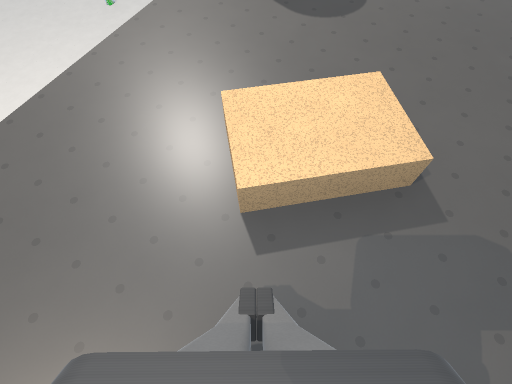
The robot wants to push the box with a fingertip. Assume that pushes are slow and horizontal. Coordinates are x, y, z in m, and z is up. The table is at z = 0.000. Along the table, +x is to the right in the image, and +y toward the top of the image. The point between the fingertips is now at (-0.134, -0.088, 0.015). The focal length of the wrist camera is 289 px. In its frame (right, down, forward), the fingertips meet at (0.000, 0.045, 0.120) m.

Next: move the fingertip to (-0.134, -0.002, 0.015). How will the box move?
It slides, and turns clockwise by about 30° (seen from above).

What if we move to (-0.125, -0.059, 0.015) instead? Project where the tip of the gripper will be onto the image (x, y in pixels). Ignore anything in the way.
(277, 234)

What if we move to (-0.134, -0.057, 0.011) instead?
(256, 233)
